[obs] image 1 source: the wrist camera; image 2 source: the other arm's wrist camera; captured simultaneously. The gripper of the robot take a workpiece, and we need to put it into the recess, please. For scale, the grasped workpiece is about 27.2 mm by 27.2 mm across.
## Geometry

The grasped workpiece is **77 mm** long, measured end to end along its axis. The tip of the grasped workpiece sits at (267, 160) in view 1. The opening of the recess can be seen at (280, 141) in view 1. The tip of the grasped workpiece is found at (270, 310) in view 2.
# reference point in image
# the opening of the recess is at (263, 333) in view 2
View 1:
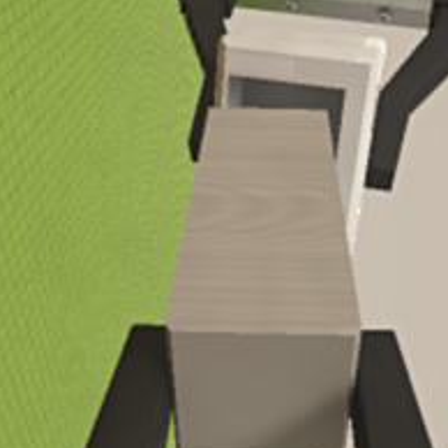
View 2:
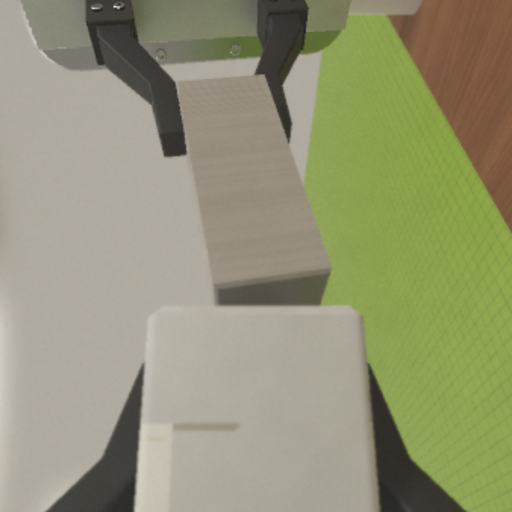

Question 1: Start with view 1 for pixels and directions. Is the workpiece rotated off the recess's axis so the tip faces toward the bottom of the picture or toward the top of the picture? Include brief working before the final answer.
Tip at (267, 160)
50 mm back along its center line: (264, 285)
If it were straight, that would be at (215, 223)
The difference has a component of 63.5 px toward the bottom of the picture
At about 5.27 px/mm, that's 63.5 / 5.27 = 12.0 mm
Its back end leans asin(12.0 / 50) = 14° that way, so its tip points toward the top of the picture
Answer: up

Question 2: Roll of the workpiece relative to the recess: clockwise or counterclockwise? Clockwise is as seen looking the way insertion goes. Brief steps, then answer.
Across its tip, its midline runs from (214, 159) to (319, 161)
Matched to the recess, that would run from (214, 156) to (319, 164)
So it's rolled about 3° counterclockwise
Answer: counterclockwise

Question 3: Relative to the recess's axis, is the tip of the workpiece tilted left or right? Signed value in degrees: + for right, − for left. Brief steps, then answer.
Tip at (267, 160)
50 mm back along its center line: (264, 285)
If it were straight, that would be at (215, 223)
The difference has a component of 44.9 px right
At about 5.49 px/mm, that's 44.9 / 5.49 = 8.2 mm
Its back end leans asin(8.2 / 50) = 9° that way, so its tip points left
Answer: -9

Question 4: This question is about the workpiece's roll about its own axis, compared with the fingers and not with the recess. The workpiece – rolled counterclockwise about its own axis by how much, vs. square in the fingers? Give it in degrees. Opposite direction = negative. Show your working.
Across its tip, its midline runs from (214, 159) to (319, 161)
Square in the fingers, that would run from (214, 159) to (319, 161)
So it's rolled about 0°
Answer: 0

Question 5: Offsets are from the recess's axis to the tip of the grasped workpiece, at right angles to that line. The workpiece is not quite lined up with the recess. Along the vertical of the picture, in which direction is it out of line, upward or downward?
Downward

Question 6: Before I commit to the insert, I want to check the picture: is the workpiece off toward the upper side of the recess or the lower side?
It's off toward the lower side in the picture.
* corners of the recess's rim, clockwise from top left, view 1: (228, 74), (346, 89), (330, 205), (219, 188)
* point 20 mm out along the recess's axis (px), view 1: (265, 158)
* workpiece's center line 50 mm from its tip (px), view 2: (236, 171)
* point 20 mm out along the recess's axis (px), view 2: (262, 255)
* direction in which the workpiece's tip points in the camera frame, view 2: [0.19, 0.85, -0.49]
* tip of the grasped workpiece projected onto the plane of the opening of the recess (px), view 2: (270, 337)
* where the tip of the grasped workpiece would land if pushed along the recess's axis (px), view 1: (271, 154)
